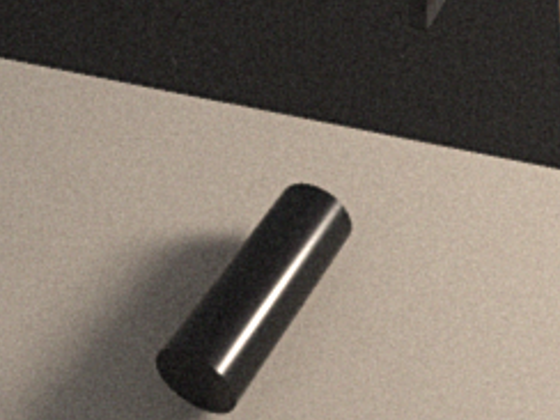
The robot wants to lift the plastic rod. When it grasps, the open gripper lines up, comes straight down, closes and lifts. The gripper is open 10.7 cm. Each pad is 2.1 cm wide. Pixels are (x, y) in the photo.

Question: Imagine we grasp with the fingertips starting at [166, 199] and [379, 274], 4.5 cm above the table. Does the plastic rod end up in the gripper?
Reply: No.
